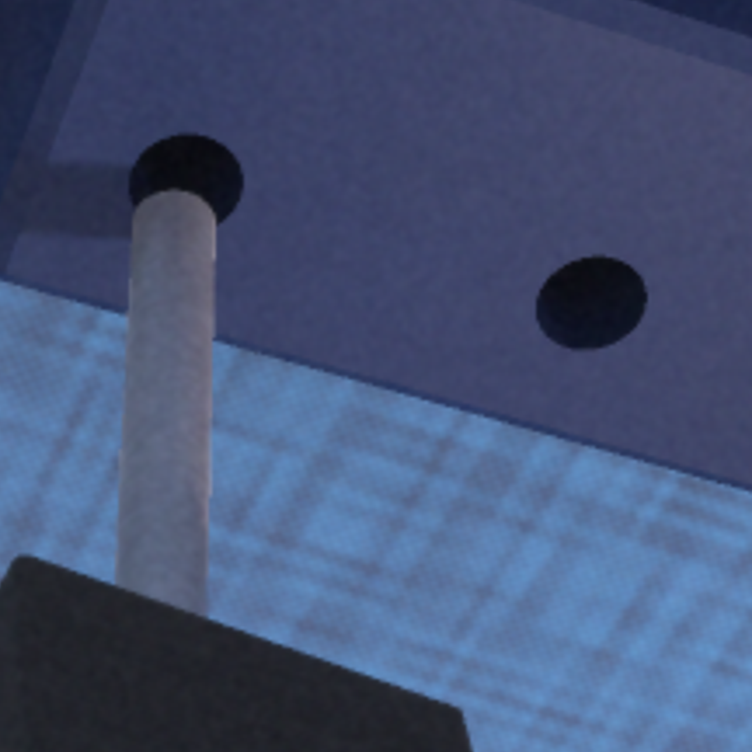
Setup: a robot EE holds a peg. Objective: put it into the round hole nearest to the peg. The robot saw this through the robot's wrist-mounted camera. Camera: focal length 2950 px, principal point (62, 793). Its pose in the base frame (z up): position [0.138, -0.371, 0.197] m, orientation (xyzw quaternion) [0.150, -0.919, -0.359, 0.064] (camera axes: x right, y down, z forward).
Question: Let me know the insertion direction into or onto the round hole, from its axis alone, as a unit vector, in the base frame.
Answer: [0.00, 0.00, -1.00]
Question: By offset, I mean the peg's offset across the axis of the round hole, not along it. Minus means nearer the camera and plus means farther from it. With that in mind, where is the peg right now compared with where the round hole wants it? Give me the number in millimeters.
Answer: +1 mm
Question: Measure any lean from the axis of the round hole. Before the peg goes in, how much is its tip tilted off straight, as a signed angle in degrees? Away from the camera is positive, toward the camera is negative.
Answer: -6°
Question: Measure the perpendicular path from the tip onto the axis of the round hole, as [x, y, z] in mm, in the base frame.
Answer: [-0.2, -1.7, 0.0]
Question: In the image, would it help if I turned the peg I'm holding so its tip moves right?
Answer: No
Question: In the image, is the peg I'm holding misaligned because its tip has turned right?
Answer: Yes
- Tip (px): (174, 223)
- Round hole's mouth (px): (186, 184)
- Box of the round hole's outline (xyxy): [128, 134, 243, 234]
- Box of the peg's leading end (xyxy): [132, 190, 215, 256]
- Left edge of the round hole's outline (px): (128, 189)
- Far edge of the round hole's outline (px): (189, 234)
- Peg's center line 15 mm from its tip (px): (167, 401)
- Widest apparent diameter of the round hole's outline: 115 px
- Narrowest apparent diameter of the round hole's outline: 99 px
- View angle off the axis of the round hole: 31°
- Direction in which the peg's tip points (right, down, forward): [0.05, -0.76, 0.65]
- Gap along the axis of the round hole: 2 mm
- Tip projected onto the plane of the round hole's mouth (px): (172, 208)
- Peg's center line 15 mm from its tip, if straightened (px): (184, 376)
